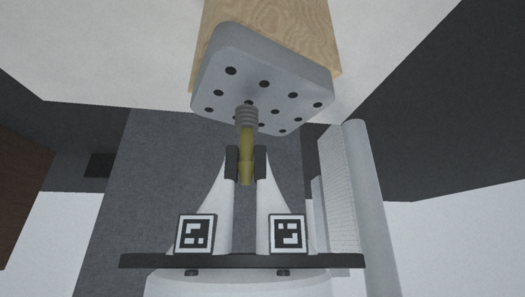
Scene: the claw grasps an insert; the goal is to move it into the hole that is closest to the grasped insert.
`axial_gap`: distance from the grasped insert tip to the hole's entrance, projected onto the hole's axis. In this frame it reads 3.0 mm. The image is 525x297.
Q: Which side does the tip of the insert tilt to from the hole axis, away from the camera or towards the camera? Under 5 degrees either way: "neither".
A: neither
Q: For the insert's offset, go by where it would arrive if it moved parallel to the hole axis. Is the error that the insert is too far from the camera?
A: No
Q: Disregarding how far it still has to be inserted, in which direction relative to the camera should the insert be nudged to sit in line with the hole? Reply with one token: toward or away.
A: away
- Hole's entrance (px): (248, 103)
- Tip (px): (246, 103)
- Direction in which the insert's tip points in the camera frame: [-0.02, -0.92, 0.38]
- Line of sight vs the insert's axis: 55 degrees
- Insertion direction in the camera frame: [0.00, -0.91, 0.41]
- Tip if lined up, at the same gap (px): (248, 106)
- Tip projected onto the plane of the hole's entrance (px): (247, 100)
